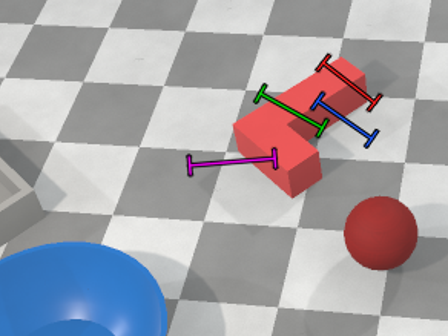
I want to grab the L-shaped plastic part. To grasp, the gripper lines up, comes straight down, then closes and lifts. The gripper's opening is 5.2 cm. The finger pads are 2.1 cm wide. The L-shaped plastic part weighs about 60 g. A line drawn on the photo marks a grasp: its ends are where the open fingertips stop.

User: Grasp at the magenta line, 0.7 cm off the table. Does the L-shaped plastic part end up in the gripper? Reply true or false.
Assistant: false
